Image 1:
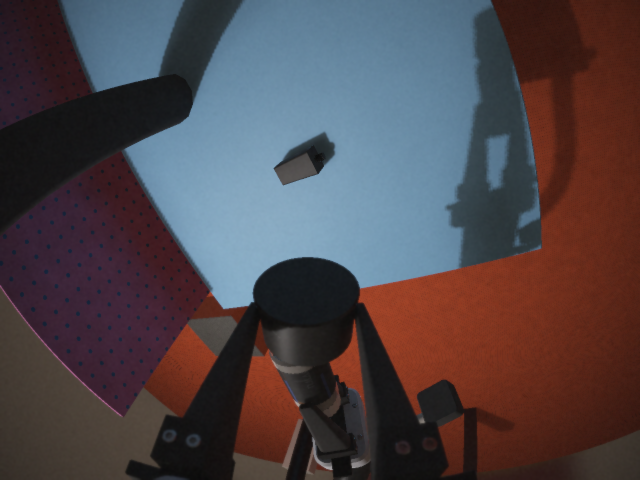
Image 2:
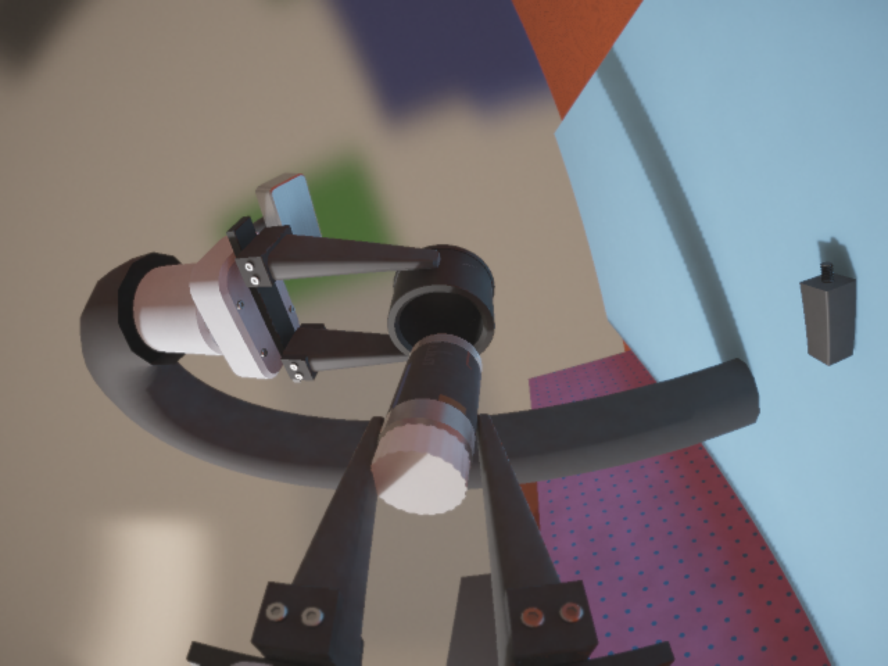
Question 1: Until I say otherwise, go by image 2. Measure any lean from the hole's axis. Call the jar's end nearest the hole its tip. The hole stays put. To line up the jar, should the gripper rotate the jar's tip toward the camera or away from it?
Rotate the tip 12° toward the camera.
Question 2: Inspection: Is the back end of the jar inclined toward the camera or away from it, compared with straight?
The back end is inclined 12° toward the camera.
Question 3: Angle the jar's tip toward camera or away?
toward
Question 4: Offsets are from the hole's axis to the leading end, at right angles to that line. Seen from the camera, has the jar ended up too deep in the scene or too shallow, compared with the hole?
Too deep
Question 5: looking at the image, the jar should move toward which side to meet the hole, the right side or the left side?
the left side
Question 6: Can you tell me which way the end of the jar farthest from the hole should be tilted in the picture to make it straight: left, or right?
Right
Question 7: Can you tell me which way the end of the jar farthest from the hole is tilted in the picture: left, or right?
Left
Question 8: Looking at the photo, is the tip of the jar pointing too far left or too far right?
It's pointing too far right.
